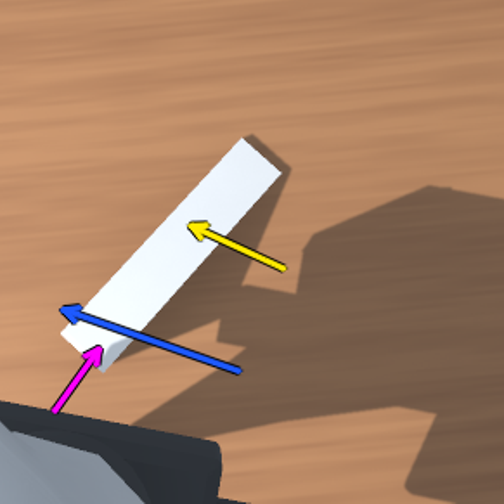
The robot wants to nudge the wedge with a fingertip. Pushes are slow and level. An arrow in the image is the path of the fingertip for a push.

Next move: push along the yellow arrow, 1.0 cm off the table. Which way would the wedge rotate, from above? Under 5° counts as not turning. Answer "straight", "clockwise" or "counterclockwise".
counterclockwise

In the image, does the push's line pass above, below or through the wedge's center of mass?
Above it

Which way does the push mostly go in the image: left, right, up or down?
left
